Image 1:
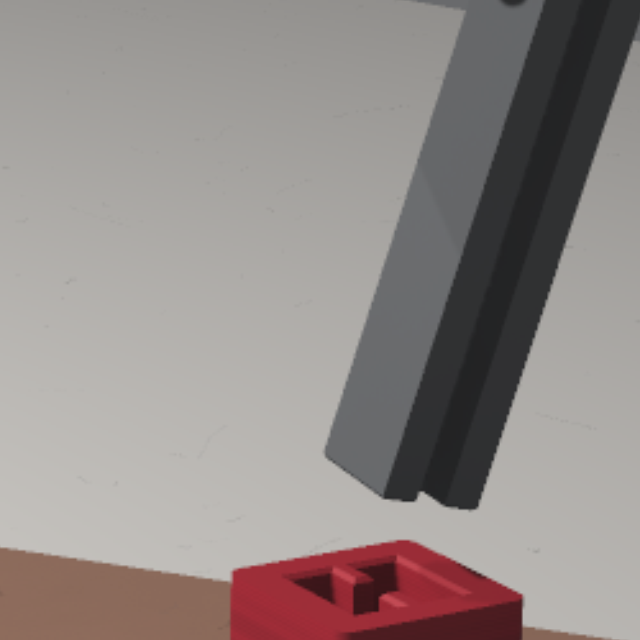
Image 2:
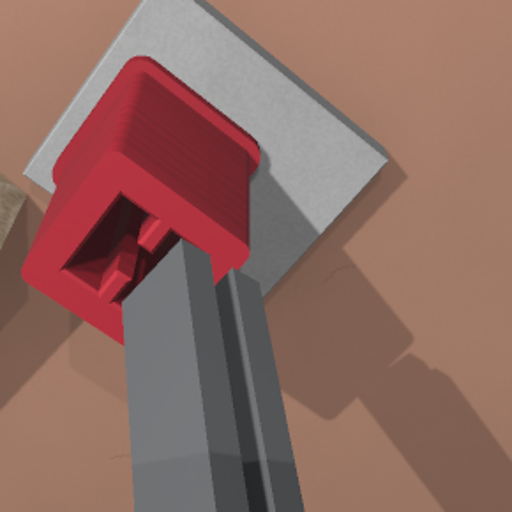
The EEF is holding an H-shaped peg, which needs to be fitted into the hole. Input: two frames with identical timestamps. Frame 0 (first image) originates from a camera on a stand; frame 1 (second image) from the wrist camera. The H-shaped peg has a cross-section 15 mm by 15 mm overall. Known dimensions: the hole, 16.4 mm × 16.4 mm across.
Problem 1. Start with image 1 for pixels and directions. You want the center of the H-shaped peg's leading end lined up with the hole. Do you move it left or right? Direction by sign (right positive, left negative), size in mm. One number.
-2.5
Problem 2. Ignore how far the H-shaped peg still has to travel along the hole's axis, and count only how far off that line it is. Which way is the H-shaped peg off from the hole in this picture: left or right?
right
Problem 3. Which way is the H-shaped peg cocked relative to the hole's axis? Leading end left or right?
Left
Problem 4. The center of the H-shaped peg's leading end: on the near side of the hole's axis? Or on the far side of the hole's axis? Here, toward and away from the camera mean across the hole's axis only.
Far side
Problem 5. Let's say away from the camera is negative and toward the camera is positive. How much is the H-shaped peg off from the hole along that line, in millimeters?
-9.3 mm
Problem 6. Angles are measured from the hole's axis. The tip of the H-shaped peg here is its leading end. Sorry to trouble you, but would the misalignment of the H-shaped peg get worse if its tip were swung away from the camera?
No
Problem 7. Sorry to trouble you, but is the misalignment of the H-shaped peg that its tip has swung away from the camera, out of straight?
No
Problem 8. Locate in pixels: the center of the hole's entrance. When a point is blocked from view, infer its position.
[376, 584]
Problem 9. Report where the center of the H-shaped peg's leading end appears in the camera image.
[399, 484]
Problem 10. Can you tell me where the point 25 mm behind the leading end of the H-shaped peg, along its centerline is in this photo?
[458, 302]
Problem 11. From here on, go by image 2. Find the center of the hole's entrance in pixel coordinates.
[134, 263]
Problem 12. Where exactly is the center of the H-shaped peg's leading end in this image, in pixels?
[190, 290]
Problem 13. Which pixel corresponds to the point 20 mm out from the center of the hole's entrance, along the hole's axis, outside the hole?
[120, 324]
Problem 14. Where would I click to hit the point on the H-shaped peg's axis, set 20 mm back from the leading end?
[202, 385]
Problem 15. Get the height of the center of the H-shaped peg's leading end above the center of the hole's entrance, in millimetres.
10.4 mm
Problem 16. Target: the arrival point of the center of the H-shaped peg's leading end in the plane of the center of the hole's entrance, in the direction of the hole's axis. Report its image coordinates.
[193, 260]
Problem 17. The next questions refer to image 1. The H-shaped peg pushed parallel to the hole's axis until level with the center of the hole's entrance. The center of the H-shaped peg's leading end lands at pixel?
[396, 561]
